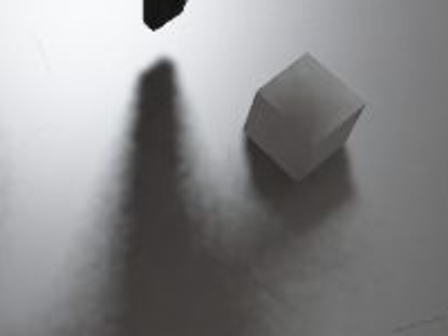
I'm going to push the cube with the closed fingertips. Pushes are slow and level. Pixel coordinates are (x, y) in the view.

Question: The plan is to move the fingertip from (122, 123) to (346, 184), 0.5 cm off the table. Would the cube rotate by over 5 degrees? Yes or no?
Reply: Yes
